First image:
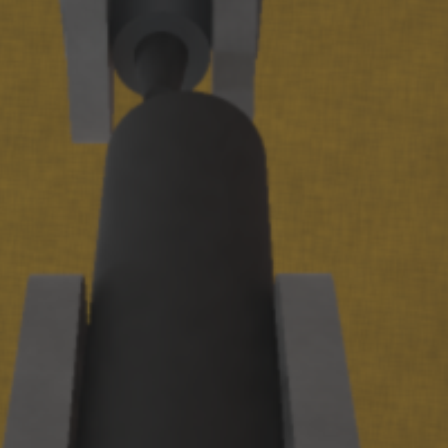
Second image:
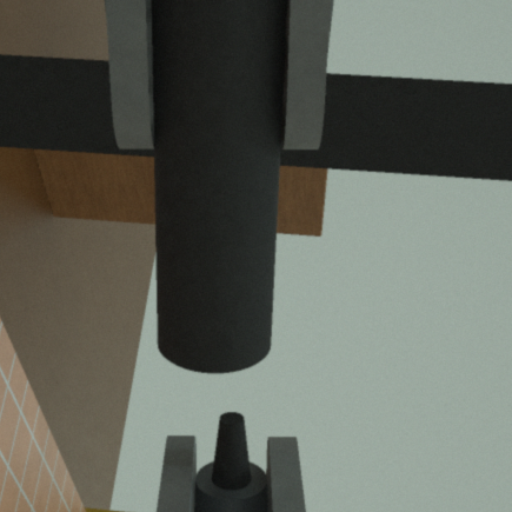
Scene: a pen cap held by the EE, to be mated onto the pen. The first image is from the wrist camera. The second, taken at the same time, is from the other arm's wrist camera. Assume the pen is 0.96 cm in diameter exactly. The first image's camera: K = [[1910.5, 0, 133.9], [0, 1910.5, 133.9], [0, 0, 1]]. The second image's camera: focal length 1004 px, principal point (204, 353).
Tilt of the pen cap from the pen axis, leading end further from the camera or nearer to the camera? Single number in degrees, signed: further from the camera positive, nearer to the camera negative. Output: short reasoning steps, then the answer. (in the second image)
If it were straight, the pen cap would be seen about 63° from end-on
It's seen about 60° from end-on
Its back end leans 63 - 60 = 3° nearer to the camera, so its leading end points further from the camera
Final answer: 3
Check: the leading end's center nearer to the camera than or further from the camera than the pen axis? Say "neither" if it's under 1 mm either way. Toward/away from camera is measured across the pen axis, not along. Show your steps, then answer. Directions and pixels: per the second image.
The second image: leading end at (214, 345), pen at (231, 418)
The first image: leading end at (186, 162), pen at (160, 101)
Let g be the gap along the axis, d the offset away from the second image's camera, and s the offset to the right in the second image
s ≈ -2.1 mm
In the second image it looks 8.2 mm out along the axis: 0.85 g + 0.52 d + 0.01 s = 8.2
In the first image it looks 4.8 mm out along the axis: 0.47 g + 0.88 d + 0.03 s = 4.8
Solving: g = 9.3 mm, d = 0.5 mm
Final answer: neither
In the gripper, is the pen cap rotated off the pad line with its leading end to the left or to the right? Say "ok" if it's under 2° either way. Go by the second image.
ok
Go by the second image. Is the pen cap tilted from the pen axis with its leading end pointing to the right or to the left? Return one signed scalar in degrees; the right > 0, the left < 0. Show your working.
Leading end at (214, 345)
30 mm back along its center line: (218, 80)
If it were straight, that would be at (213, 76)
The difference has a component of 4.6 px to the right
At about 10.14 px/mm, that's 4.6 / 10.14 = 0.5 mm
Its back end leans asin(0.5 / 30) = 1° that way, so its leading end points to the left
Final answer: -1
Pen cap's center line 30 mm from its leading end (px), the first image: (181, 367)
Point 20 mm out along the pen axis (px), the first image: (159, 225)
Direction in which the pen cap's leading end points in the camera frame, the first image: [0.03, -0.44, 0.90]
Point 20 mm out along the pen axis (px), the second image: (233, 258)
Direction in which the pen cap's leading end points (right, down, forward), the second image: [-0.01, 0.86, 0.51]
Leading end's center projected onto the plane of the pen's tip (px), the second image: (214, 415)
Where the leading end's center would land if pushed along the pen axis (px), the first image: (185, 108)
